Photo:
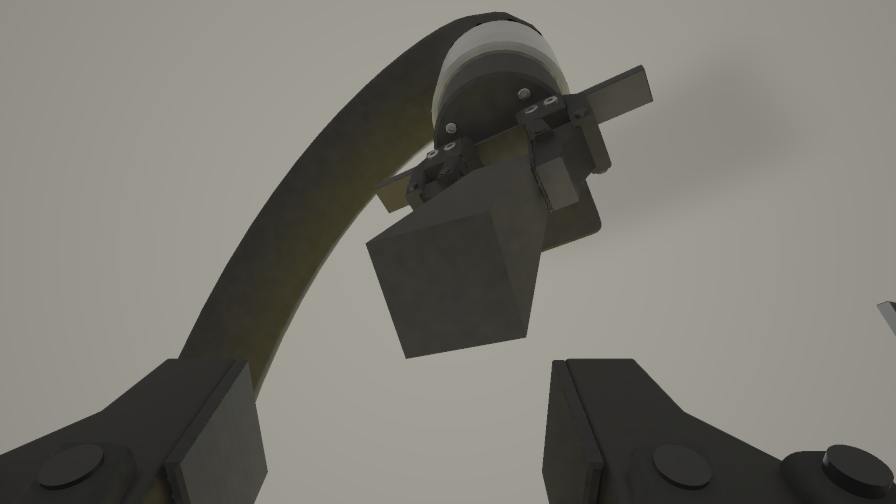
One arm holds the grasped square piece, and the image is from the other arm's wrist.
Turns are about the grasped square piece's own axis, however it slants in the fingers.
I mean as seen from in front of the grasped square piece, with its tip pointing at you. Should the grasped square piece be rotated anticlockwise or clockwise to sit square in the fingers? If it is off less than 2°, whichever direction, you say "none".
anticlockwise
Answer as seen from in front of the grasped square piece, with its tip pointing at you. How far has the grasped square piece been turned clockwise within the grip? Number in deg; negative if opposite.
7
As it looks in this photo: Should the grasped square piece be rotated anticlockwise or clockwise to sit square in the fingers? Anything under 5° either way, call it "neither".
anticlockwise
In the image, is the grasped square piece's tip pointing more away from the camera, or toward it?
toward
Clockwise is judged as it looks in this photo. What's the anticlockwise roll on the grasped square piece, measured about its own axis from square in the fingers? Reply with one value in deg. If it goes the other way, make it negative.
-7
